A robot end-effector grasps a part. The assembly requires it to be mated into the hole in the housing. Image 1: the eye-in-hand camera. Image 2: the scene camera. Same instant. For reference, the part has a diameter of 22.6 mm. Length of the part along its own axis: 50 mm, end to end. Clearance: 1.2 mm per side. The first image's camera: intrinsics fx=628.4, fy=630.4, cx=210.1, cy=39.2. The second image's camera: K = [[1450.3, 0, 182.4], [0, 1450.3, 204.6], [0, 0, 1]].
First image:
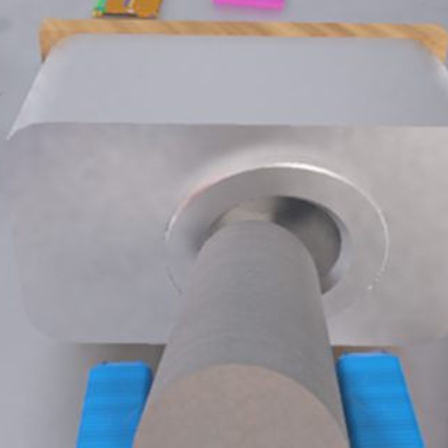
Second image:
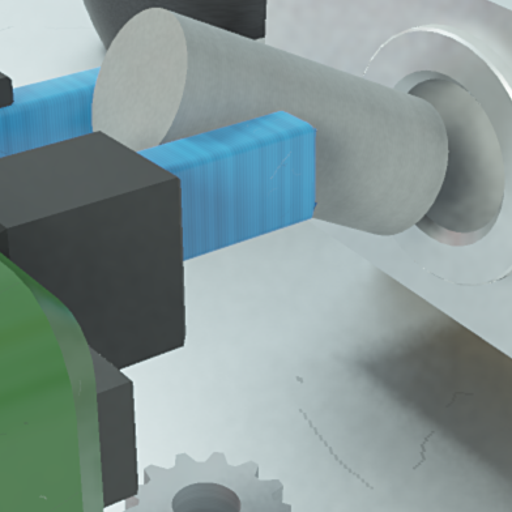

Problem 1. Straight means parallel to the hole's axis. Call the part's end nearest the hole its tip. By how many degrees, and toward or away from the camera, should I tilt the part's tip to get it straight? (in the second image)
10.6 degrees, toward the camera.

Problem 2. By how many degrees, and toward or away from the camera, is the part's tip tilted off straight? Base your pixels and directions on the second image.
10.6 degrees, away from the camera.

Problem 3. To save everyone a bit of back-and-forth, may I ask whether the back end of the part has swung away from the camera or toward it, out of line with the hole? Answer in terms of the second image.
Toward

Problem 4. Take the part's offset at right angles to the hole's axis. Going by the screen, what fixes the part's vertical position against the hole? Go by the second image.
Bring it lower

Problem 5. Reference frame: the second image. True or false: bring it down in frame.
True

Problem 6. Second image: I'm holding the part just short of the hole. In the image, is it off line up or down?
up

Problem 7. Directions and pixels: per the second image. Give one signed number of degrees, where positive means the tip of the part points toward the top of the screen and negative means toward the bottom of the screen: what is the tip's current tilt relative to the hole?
-25.1

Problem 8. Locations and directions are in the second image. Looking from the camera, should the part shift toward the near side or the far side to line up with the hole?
Near side

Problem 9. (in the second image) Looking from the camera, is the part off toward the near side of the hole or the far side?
Far side
